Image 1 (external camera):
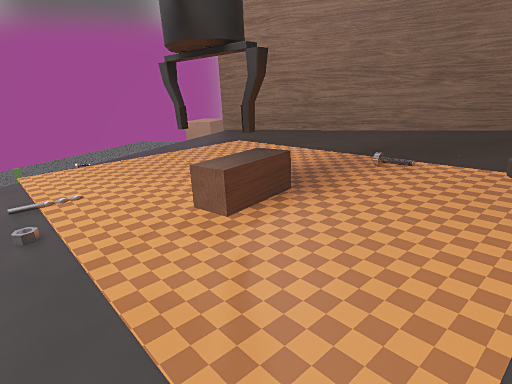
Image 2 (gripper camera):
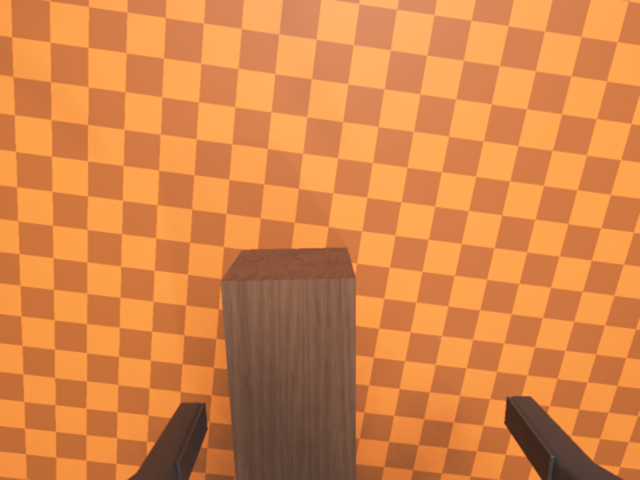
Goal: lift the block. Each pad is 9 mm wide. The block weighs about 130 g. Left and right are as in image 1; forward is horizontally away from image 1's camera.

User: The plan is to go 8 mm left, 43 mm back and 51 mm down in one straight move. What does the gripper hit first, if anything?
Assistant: Nothing
